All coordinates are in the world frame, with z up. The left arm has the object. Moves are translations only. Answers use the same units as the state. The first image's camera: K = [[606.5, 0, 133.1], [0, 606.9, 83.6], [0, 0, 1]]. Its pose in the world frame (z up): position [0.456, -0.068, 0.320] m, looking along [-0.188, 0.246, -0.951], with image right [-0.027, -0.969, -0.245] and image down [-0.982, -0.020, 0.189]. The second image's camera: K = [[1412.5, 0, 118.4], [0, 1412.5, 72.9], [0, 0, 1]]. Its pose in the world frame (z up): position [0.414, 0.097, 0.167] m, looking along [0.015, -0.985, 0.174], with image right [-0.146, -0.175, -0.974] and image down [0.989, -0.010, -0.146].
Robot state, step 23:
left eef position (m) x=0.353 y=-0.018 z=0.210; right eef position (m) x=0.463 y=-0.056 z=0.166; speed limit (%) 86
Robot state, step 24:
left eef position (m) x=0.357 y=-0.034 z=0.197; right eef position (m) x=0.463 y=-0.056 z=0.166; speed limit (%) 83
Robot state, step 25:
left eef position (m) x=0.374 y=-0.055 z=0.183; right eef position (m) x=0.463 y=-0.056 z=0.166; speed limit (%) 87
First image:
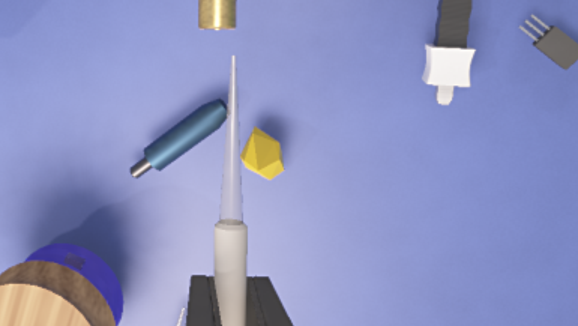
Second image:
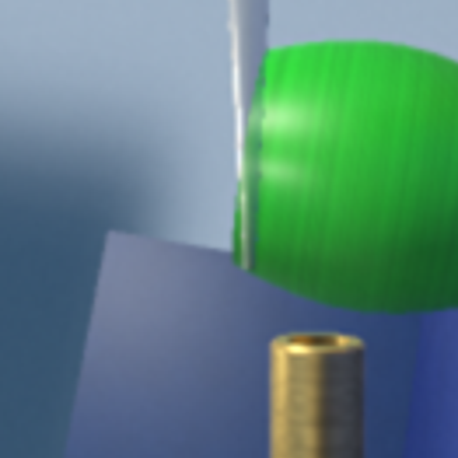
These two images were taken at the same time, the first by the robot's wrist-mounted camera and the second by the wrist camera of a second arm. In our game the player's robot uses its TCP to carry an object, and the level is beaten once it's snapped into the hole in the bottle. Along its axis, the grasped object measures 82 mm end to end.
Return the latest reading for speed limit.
87%
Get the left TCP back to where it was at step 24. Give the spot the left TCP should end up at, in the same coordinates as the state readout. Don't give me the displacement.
x=0.357 y=-0.034 z=0.197
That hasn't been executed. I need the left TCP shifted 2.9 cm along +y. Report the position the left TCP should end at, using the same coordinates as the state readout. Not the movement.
x=0.374 y=-0.026 z=0.183
